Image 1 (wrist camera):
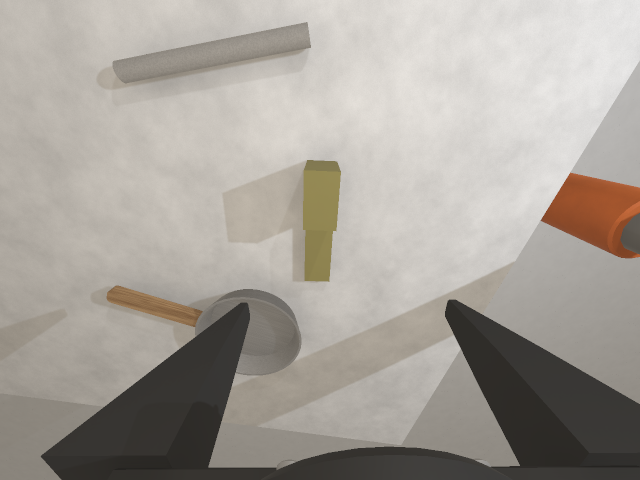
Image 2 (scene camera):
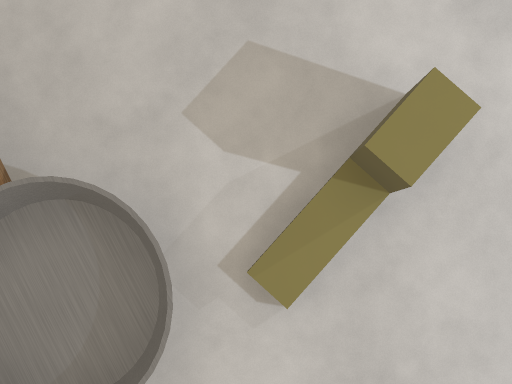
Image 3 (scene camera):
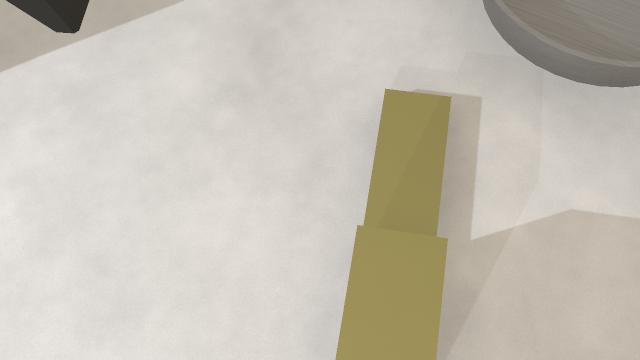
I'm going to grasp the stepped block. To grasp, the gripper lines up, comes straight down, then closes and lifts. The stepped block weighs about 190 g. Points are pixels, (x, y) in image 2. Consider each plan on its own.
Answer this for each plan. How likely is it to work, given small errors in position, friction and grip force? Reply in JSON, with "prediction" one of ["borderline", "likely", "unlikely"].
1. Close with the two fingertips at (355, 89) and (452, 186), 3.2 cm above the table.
{"prediction": "likely"}
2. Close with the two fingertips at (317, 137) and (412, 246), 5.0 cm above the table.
{"prediction": "unlikely"}
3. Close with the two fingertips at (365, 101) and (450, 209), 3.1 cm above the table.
{"prediction": "likely"}
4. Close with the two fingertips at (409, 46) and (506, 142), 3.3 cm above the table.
{"prediction": "borderline"}
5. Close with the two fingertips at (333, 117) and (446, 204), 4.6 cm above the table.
{"prediction": "likely"}
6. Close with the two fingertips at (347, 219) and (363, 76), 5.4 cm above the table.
{"prediction": "unlikely"}
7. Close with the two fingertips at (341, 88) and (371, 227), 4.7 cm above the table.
{"prediction": "unlikely"}
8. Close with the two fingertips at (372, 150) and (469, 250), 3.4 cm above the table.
{"prediction": "unlikely"}
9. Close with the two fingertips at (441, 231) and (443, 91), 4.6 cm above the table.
{"prediction": "unlikely"}
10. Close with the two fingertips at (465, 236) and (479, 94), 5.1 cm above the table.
{"prediction": "unlikely"}
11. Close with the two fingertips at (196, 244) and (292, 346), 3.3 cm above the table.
{"prediction": "unlikely"}
